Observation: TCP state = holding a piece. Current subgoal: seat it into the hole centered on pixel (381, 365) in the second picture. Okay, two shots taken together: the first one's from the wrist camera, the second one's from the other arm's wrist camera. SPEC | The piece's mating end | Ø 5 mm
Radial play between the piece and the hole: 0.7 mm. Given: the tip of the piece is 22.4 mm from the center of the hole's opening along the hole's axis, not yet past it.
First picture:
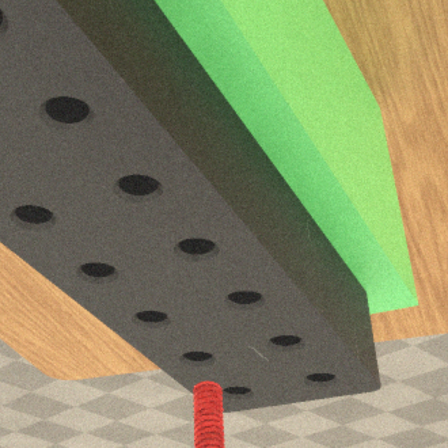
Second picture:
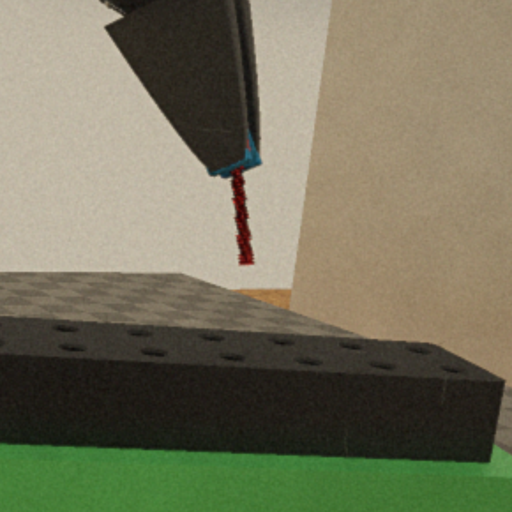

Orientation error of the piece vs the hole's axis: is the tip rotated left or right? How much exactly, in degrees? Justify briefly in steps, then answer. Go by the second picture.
Tip at [246, 264]
20 mm back along its center line: [239, 195]
If it were straight, that would be at [255, 195]
The difference has a component of 16.7 px left
At about 3.55 px/mm, that's 16.7 / 3.55 = 4.7 mm
Its rear end leans asin(4.7 / 20) = 14° that way, so its tip points right
Answer: 14° right

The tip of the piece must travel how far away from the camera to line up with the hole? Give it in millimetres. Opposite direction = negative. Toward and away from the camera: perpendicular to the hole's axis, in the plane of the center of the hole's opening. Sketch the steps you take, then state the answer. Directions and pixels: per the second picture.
The second picture: tip at [246, 264], hole at [381, 365]
The first picture: tip at [207, 389], hole at [197, 359]
Let g be the gap along the axis, d the offset away from the second picture's camera, and s the offset to the right in the second picture
s ≈ -40.7 mm
In the second picture it looks 21.9 mm out along the axis: 0.97 g + 0.22 d + 0.02 s = 21.9
In the first picture it looks 1.6 mm across the axis (right is positive): 1.0 d + 0.05 s = 1.6
Solving: g = 22.6 mm, d = 3.6 mm
Answer: -3.6

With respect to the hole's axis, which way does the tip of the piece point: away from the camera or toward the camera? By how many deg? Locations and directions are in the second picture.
1° toward
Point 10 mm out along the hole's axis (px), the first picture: [198, 404]
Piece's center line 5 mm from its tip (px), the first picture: [208, 415]
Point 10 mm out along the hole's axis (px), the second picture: [387, 330]
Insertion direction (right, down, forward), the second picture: [-0.10, 0.98, 0.18]
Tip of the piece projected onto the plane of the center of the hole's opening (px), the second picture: [237, 340]
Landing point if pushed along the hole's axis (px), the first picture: [205, 269]

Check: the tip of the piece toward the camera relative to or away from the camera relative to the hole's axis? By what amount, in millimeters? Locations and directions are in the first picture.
40.8 mm toward

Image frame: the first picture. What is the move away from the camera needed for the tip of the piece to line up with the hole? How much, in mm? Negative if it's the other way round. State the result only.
40.8

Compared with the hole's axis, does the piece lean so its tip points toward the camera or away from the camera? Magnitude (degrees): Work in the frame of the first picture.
14° away

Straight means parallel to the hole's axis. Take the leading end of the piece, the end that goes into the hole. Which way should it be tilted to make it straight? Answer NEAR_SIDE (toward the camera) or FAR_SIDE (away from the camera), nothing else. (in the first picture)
NEAR_SIDE
